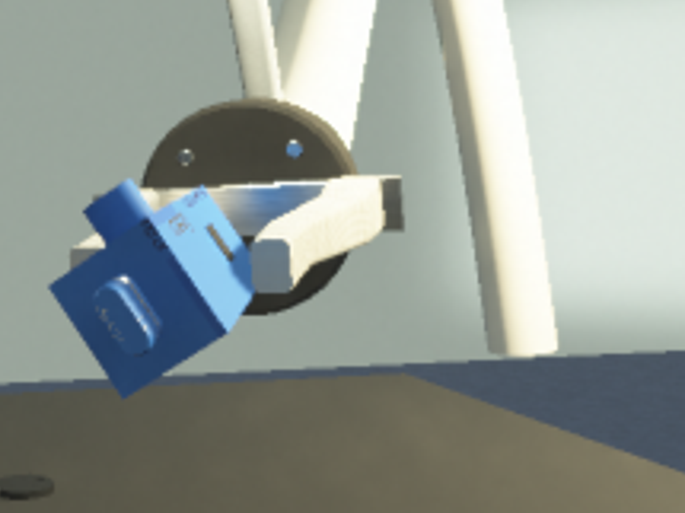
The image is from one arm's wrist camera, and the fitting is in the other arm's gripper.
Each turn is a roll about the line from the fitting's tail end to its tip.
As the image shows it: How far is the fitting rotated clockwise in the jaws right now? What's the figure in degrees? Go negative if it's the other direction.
-31
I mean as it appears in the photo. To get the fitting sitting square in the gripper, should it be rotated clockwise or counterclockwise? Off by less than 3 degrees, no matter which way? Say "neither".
clockwise
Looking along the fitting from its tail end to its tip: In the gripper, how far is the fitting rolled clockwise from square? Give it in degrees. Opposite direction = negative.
+31
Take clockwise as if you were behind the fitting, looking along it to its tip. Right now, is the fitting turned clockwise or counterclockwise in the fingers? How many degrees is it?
31 degrees clockwise
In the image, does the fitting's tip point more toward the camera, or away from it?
toward
